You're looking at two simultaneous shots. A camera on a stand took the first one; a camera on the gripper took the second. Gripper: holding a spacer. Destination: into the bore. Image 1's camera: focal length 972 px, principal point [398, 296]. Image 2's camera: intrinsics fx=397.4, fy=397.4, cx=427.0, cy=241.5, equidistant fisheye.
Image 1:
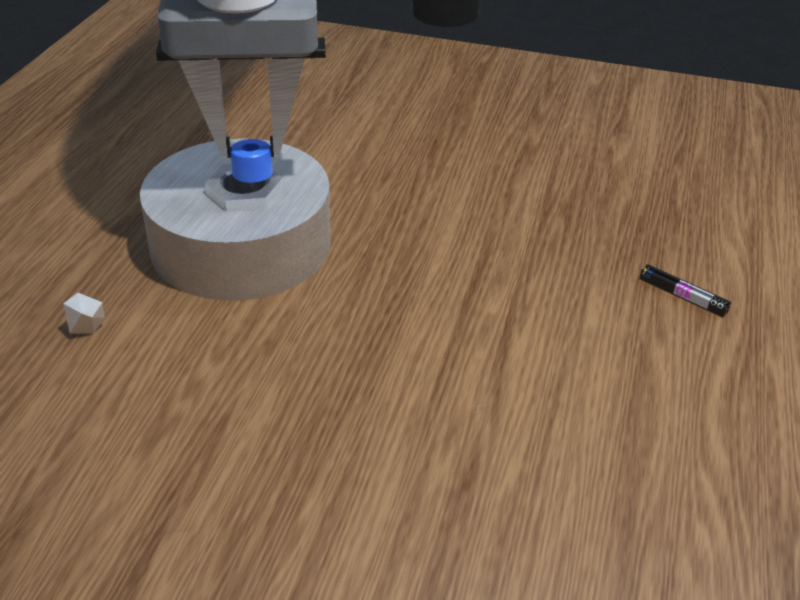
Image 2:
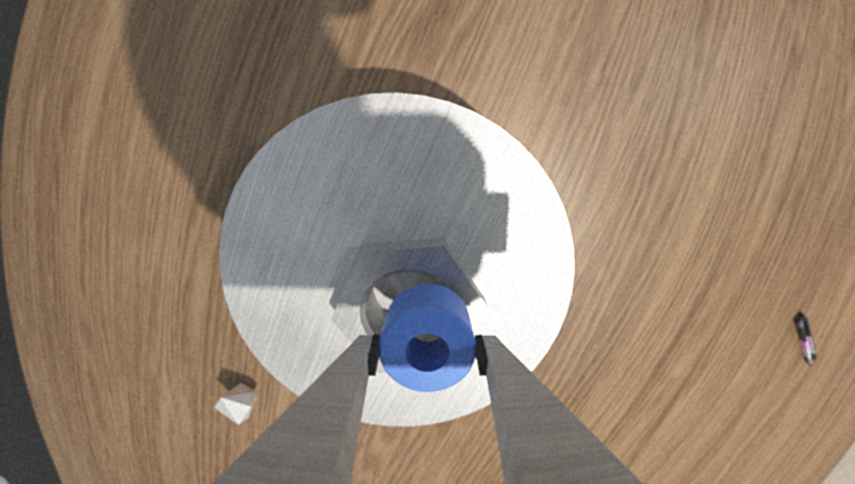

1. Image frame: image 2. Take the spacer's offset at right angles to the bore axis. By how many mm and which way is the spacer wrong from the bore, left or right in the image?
7 mm right
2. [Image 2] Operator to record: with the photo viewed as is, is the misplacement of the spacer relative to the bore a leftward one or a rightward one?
Rightward
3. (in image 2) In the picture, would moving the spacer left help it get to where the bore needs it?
Yes
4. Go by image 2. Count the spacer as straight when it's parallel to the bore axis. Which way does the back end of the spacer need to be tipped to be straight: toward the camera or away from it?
The back end needs to be tipped away from the camera.
